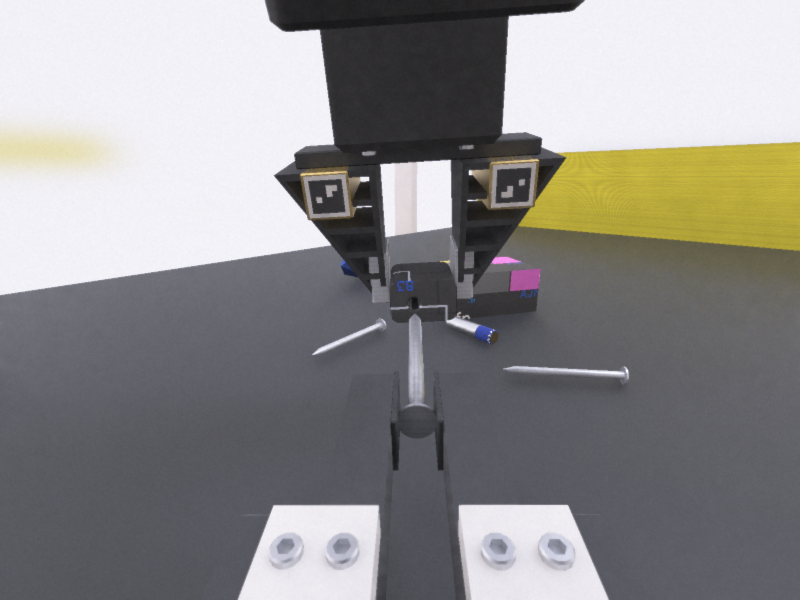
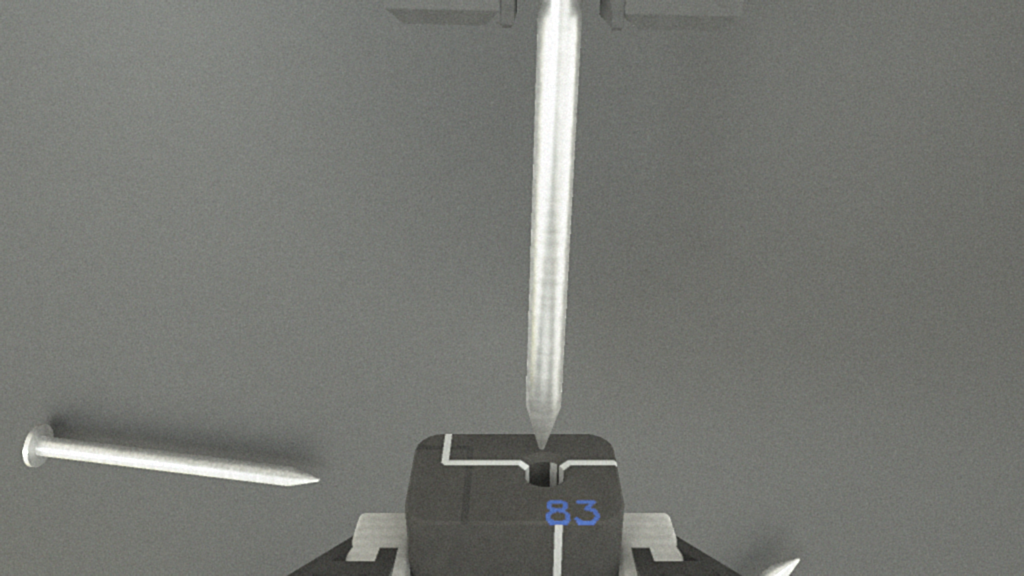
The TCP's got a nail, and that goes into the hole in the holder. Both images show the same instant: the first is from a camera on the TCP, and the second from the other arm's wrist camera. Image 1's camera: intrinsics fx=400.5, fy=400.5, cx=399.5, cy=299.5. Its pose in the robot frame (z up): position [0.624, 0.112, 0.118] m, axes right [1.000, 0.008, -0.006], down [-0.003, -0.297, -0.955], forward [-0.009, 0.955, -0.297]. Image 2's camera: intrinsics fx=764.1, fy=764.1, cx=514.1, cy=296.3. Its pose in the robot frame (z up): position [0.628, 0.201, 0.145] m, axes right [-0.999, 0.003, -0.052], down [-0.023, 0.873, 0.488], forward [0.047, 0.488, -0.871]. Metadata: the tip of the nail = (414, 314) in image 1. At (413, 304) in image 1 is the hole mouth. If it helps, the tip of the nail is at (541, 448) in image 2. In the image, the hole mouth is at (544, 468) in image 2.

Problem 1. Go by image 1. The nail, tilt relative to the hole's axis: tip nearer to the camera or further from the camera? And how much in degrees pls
0.7° nearer
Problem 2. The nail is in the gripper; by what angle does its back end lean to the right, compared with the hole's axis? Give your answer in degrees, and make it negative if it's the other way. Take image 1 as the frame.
-1.1
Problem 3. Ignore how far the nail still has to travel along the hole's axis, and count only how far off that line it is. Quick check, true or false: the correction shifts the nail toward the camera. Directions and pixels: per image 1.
True
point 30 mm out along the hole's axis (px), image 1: (415, 336)
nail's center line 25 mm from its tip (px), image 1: (415, 341)
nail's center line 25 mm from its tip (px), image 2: (548, 284)
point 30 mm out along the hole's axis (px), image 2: (549, 263)
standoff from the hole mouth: 0 mm
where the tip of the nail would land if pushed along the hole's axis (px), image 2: (541, 448)
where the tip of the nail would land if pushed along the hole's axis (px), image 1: (414, 314)
